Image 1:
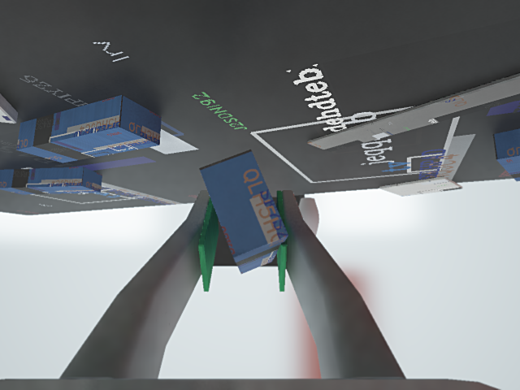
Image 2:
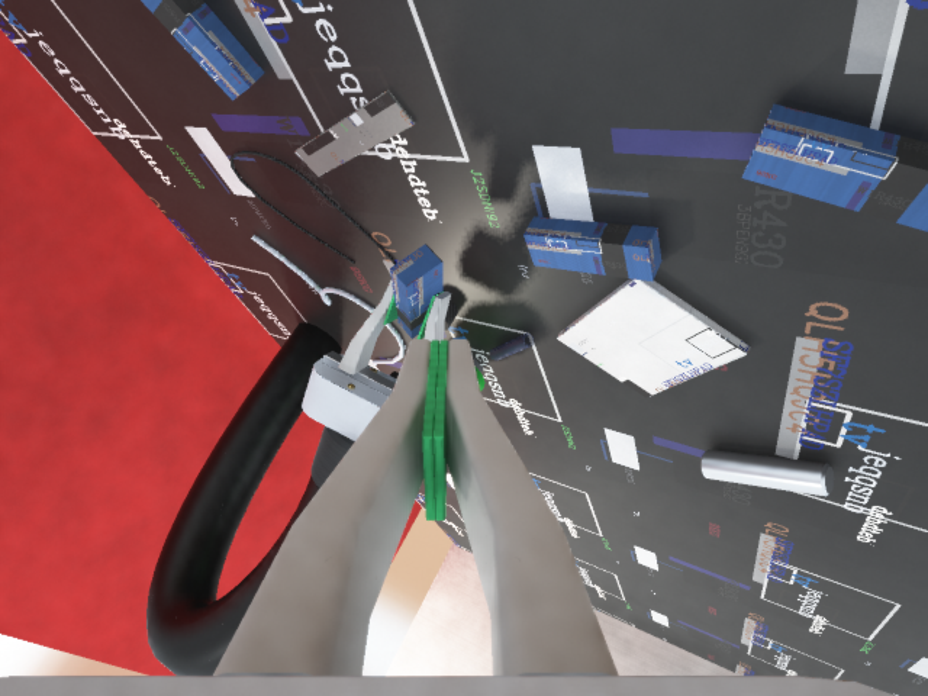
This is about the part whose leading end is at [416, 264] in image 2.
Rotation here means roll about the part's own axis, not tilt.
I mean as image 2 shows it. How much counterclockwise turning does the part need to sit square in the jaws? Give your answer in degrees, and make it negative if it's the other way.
22

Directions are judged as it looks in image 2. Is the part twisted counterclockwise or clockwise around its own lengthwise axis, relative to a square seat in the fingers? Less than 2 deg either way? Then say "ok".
Clockwise

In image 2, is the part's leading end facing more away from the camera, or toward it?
Toward

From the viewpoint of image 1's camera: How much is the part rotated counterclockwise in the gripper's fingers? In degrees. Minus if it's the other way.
22
